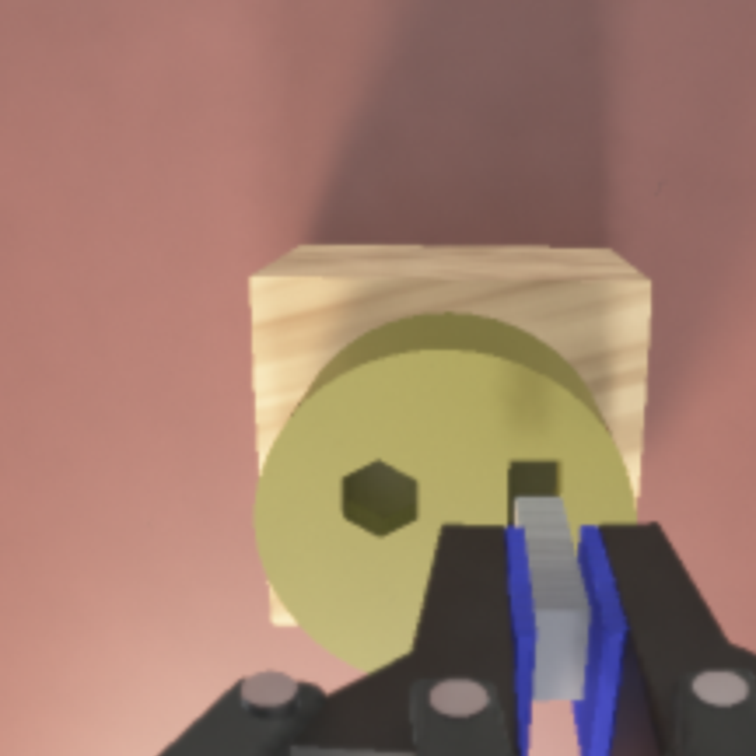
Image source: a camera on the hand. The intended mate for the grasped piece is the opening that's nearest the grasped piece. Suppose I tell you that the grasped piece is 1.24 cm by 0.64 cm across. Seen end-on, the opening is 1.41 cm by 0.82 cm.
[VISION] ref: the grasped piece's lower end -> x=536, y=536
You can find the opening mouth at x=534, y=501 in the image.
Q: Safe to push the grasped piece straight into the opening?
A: Yes. It's lined up and straight, so slide it straight in.
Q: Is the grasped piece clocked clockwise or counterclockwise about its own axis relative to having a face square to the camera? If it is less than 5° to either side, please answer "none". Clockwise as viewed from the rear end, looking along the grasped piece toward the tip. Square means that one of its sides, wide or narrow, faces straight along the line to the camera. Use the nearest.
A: clockwise
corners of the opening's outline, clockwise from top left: x=508, y=459, x=562, y=459, x=558, y=542, x=506, y=542
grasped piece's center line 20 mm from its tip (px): x=548, y=608
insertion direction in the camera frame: [-0.01, -0.14, 0.99]
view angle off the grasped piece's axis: 27°
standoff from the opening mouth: 11.0 mm
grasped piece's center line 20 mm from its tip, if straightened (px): x=548, y=609
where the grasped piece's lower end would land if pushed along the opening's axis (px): x=531, y=504
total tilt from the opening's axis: 0°
